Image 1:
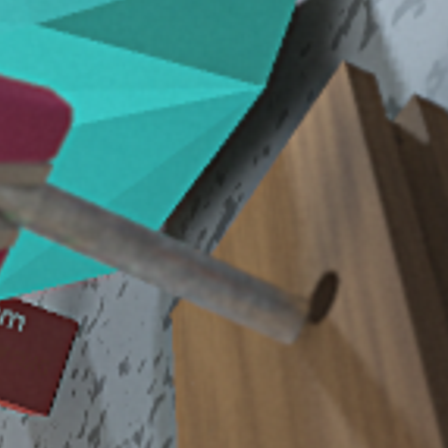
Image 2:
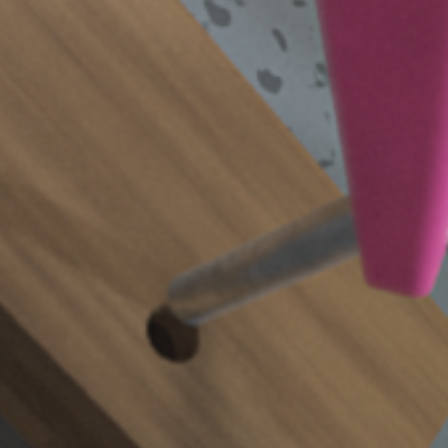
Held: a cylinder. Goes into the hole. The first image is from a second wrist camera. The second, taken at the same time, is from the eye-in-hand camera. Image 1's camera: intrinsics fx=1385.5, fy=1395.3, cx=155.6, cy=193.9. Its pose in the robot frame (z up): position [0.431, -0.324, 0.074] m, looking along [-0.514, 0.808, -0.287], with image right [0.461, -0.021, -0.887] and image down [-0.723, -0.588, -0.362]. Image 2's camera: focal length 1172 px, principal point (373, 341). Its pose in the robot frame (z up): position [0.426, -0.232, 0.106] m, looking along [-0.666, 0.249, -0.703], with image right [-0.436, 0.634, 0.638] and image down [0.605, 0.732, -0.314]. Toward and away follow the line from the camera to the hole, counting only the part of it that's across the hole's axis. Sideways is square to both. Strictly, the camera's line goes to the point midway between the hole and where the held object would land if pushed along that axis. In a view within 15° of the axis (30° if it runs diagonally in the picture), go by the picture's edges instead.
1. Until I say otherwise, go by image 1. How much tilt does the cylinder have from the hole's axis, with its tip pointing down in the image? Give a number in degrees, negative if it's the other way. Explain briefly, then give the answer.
Tip at (298, 322)
30 mm back along its center line: (30, 203)
If it were straight, that would be at (30, 216)
The difference has a component of 12.4 px up in the image
At about 10.38 px/mm, that's 12.4 / 10.38 = 1.2 mm
Its tail end leans asin(1.2 / 30) = 2° that way, so its tip points down in the image
Final answer: 2
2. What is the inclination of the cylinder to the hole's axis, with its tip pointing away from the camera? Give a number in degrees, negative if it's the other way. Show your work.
Tip at (298, 322)
30 mm back along its center line: (30, 203)
If it were straight, that would be at (30, 216)
The difference has a component of 6.0 px farther from the camera
At about 2.17 px/mm, that's 6.0 / 2.17 = 2.8 mm
Its tail end leans asin(2.8 / 30) = 5° that way, so its tip points closer to the camera
Final answer: -5
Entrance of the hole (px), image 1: (322, 297)
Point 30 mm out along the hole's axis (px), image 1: (56, 189)
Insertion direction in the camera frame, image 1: [0.89, 0.36, 0.29]
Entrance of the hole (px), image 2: (173, 333)
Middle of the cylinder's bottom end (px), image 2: (187, 300)
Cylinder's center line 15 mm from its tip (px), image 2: (289, 254)
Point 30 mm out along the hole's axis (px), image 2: (371, 212)
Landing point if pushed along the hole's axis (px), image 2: (180, 304)
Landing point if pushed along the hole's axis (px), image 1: (309, 326)
